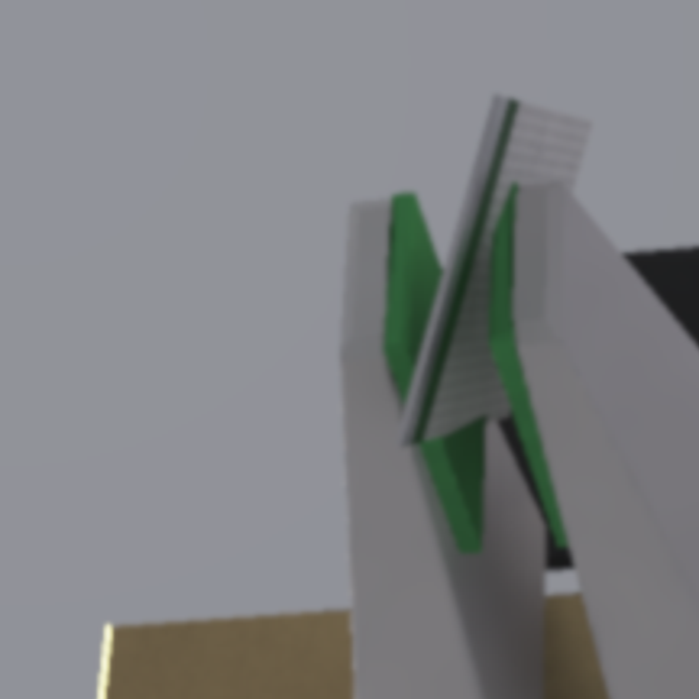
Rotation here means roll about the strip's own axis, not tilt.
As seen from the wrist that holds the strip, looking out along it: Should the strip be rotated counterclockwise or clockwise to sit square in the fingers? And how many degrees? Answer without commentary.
clockwise, 22°
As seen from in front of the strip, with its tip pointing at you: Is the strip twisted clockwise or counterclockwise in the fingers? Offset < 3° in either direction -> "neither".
clockwise
